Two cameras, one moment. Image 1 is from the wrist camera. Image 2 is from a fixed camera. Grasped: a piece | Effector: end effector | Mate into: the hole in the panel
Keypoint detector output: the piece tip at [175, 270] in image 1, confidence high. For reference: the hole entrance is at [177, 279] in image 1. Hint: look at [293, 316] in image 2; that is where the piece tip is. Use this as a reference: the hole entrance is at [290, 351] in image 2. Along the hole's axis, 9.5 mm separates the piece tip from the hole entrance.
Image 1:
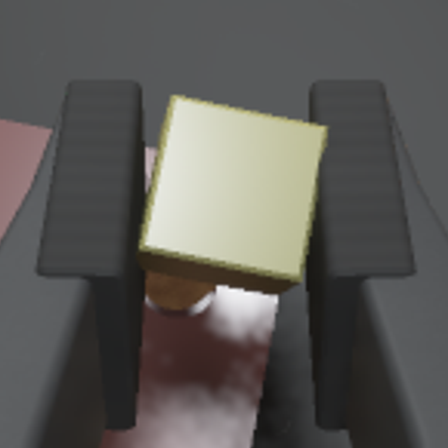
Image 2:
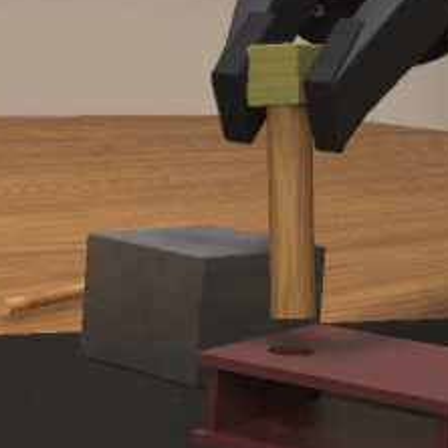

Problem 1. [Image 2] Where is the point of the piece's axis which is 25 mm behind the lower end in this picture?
[291, 224]
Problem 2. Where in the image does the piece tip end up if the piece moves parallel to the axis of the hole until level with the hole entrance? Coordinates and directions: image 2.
[290, 351]
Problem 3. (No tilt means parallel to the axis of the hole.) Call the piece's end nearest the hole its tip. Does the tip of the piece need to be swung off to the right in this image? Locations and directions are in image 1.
Yes.
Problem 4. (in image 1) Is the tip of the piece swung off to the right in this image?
No.
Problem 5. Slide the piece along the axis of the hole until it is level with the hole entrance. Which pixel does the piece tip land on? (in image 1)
[178, 280]
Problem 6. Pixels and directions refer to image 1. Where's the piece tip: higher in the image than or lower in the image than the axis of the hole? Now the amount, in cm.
lower, 0.01 cm
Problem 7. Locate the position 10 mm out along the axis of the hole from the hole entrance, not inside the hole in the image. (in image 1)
[175, 269]
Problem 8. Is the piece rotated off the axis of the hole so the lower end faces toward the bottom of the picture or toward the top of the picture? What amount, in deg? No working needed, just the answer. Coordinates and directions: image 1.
up, 3°
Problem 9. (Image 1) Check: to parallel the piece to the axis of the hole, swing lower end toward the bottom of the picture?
yes
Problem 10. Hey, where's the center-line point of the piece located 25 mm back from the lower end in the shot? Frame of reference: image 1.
[190, 250]
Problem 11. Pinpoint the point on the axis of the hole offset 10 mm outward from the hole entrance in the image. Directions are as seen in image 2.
[293, 315]
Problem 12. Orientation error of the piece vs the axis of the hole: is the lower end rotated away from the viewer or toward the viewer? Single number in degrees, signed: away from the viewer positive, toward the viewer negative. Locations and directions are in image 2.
-5
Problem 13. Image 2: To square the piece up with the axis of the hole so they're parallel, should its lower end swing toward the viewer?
no
